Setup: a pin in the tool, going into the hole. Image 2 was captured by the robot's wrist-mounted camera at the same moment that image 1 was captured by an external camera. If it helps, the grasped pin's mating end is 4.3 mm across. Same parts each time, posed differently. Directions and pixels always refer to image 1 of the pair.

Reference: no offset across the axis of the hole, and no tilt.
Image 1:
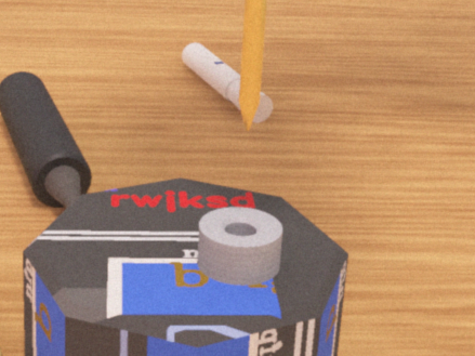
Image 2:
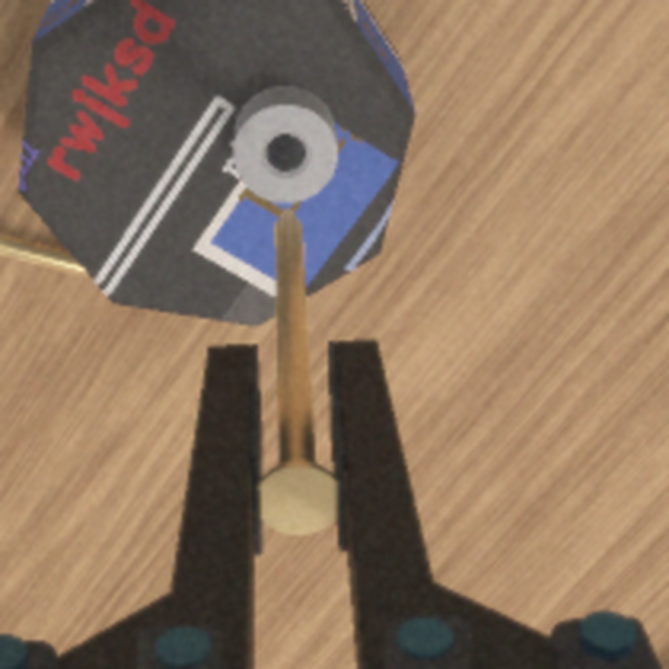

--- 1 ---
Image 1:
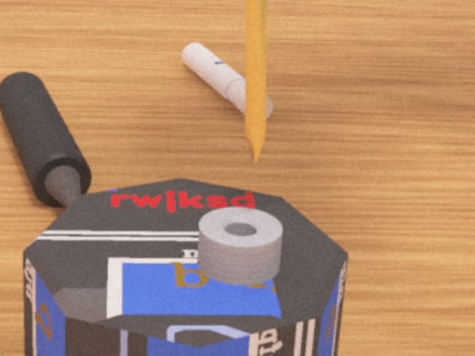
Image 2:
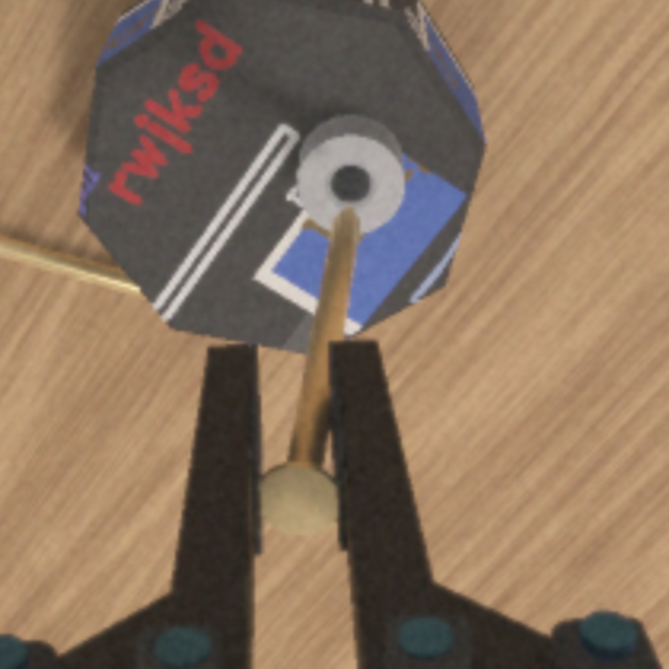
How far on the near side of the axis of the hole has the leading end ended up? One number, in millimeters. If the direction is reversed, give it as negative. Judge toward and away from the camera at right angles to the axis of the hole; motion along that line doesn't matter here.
-2.1

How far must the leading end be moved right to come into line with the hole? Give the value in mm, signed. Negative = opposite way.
-2.0

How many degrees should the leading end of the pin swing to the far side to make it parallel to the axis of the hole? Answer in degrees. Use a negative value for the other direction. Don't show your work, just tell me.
3

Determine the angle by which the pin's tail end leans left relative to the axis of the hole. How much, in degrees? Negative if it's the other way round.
3

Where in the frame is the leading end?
(254, 163)

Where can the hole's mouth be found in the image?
(240, 226)

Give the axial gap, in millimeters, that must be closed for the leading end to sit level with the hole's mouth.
13.9 mm

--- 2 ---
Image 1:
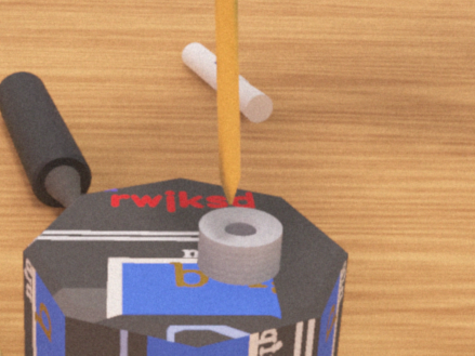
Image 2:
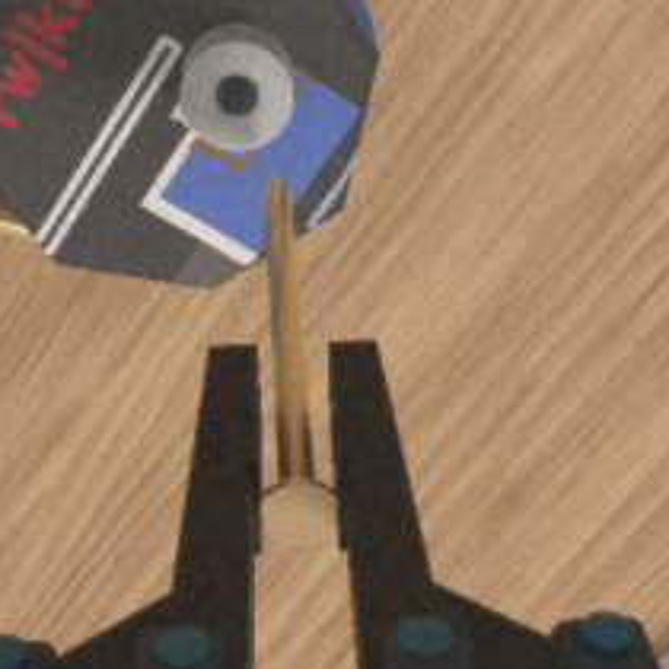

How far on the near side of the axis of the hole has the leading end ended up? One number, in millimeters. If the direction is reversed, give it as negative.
9.8

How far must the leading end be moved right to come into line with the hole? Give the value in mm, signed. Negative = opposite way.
2.4

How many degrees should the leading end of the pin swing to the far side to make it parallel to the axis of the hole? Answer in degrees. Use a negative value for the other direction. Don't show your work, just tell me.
-5

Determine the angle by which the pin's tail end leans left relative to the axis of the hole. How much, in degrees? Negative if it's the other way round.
4

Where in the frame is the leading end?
(230, 203)

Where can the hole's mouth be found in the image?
(240, 226)

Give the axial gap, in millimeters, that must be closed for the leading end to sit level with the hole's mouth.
10.1 mm

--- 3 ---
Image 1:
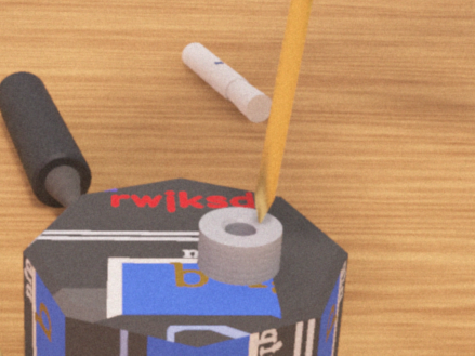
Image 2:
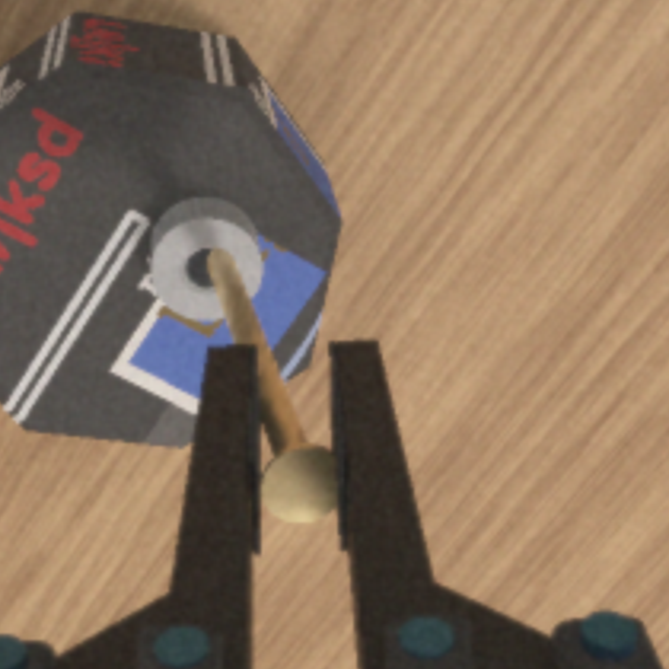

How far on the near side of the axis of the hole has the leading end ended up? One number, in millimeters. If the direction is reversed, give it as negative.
-1.5

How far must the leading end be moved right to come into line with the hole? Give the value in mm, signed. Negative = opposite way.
-3.9

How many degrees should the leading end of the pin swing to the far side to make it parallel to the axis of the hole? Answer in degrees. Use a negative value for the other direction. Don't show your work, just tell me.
-2

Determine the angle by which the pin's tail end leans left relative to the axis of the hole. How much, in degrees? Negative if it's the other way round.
-6

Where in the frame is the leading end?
(259, 222)

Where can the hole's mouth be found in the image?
(240, 226)

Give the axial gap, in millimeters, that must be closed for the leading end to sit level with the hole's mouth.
0.4 mm

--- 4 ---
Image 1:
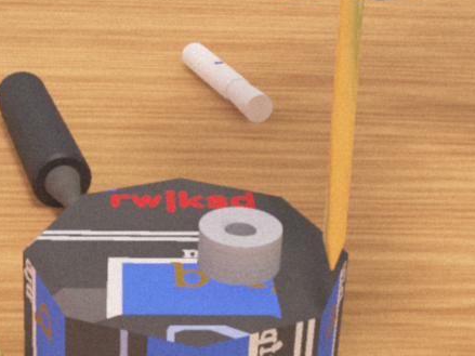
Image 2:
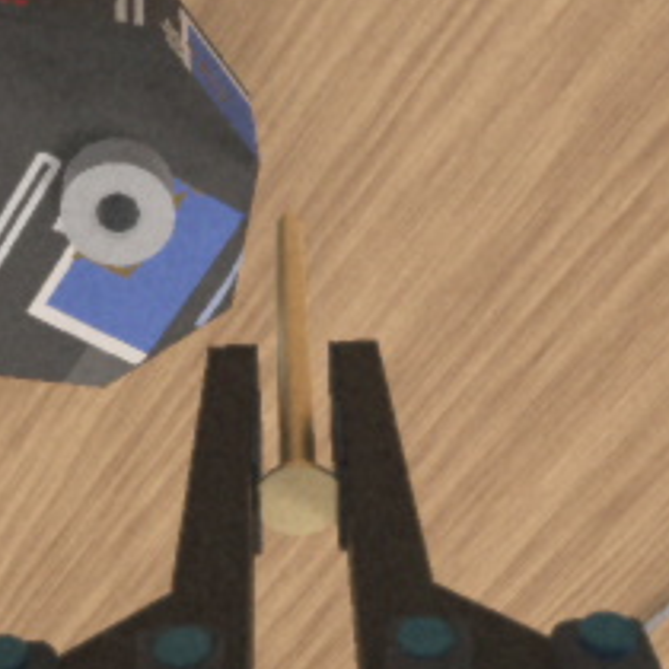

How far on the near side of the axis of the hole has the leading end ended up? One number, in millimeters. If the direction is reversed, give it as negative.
18.3

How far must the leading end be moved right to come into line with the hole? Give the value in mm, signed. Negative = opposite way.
-19.0

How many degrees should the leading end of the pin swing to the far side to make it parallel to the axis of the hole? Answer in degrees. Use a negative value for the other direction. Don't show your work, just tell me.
4

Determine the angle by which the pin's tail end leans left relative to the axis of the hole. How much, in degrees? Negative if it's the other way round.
1

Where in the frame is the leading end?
(331, 269)

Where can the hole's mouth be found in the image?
(240, 226)

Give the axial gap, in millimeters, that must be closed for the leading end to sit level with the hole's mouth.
2.3 mm

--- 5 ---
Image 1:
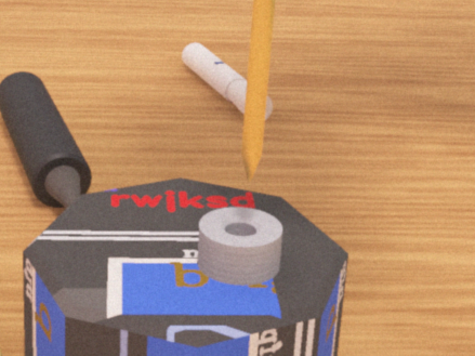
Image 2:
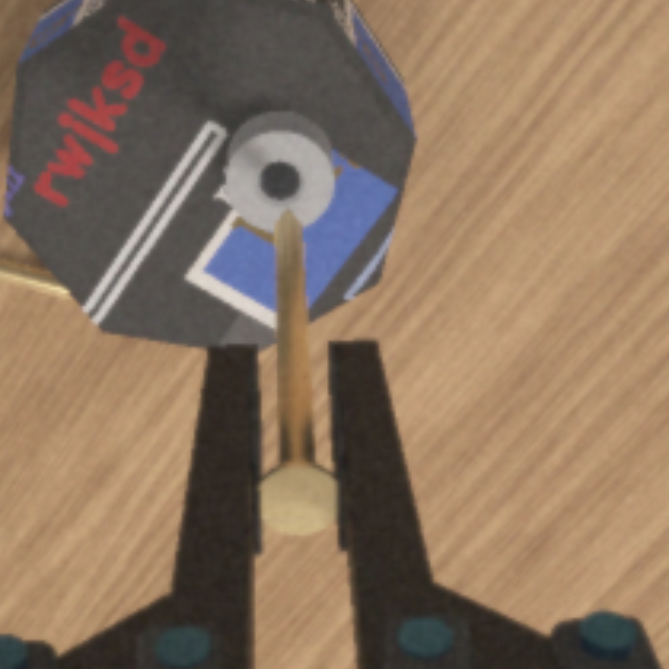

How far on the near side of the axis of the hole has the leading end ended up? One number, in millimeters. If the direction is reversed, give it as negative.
0.7

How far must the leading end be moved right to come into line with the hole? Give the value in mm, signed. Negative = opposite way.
-1.1

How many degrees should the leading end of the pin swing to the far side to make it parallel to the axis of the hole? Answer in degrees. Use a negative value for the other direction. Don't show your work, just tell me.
0

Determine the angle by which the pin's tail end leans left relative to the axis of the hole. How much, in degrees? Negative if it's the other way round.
-1

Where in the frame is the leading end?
(249, 181)

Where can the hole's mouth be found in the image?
(240, 226)

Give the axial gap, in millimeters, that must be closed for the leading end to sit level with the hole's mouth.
11.0 mm
